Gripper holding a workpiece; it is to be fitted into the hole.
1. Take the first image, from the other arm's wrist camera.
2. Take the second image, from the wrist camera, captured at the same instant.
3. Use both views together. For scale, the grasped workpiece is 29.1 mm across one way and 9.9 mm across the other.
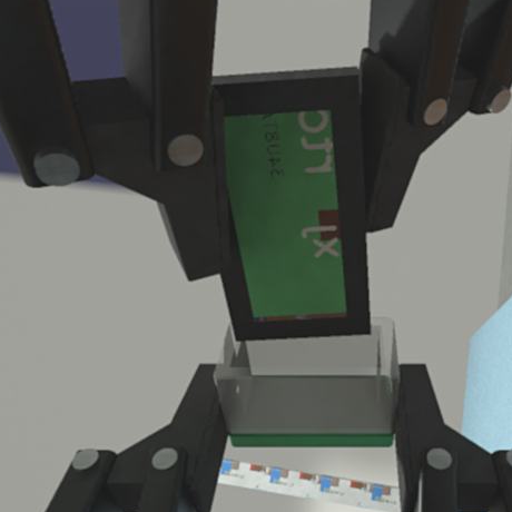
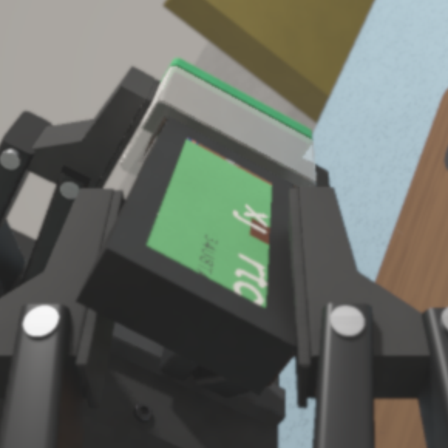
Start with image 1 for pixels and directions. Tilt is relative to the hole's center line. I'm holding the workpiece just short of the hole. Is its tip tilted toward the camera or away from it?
Toward the camera.
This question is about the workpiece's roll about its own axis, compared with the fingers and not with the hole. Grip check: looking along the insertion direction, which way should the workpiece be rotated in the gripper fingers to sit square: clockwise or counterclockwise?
Counterclockwise
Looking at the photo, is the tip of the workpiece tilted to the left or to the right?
To the right.
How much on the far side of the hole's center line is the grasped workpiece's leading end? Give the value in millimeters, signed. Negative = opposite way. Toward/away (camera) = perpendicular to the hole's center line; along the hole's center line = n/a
+3.4
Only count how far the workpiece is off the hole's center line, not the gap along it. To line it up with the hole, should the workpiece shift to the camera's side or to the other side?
the camera's side
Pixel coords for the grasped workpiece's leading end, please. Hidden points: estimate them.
x=305, y=324
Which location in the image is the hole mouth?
x=309, y=345
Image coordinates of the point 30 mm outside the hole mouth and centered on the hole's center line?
x=300, y=225
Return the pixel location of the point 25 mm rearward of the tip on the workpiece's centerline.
x=290, y=220
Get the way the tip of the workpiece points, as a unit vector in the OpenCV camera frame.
[0.06, 0.84, 0.54]
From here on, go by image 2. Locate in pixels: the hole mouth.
x=217, y=175
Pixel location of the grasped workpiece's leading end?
x=220, y=169
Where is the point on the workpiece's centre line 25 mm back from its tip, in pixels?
x=206, y=229
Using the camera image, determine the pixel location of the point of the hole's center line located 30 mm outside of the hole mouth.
x=202, y=267
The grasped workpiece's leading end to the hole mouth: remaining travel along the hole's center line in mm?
3.0 mm
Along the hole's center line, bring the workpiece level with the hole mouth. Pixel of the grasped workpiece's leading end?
x=221, y=162
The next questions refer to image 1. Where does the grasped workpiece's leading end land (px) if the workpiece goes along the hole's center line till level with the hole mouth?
x=305, y=335
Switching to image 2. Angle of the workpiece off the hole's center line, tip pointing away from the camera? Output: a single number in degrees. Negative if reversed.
+7
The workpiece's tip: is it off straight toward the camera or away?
Away, by 7°.
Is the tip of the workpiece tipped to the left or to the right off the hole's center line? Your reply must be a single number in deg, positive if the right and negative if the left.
+1
